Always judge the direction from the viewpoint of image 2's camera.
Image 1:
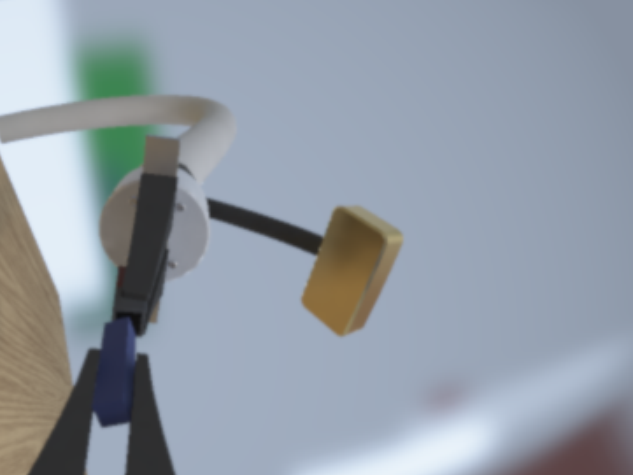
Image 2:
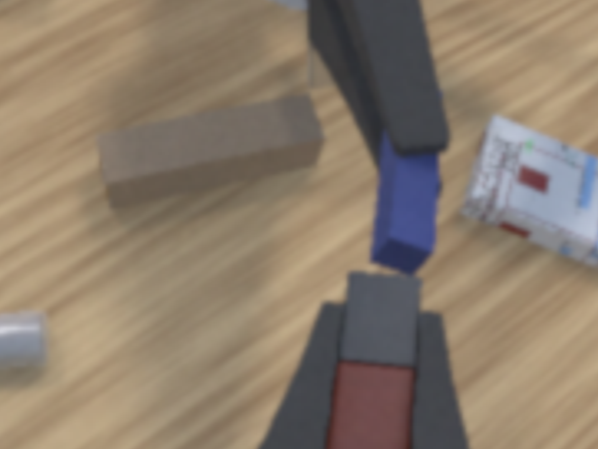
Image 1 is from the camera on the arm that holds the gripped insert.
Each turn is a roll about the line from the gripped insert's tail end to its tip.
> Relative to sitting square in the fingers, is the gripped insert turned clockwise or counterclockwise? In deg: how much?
Clockwise, 22.0 degrees
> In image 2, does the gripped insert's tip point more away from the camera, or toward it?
Toward
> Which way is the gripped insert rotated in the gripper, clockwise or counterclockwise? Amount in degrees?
Clockwise, 22.0 degrees
